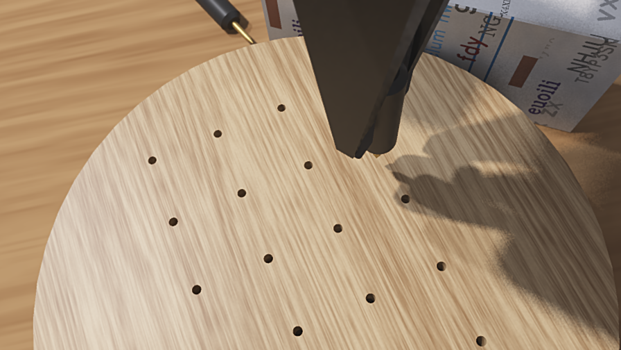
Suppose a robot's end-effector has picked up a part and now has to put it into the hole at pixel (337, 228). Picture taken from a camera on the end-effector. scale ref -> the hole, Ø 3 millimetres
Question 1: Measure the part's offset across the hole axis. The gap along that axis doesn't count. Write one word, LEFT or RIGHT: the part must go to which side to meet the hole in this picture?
LEFT
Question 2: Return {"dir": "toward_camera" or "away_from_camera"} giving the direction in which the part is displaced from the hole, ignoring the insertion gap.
{"dir": "away_from_camera"}
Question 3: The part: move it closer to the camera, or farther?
Closer
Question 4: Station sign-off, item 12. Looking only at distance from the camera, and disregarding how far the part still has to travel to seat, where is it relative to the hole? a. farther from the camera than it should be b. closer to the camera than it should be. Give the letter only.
a
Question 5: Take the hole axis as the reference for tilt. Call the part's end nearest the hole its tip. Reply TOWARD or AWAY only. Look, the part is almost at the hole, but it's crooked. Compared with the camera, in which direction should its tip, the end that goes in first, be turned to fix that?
TOWARD
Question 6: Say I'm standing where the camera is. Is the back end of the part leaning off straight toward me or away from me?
Toward
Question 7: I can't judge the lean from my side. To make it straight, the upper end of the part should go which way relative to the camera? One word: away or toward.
away
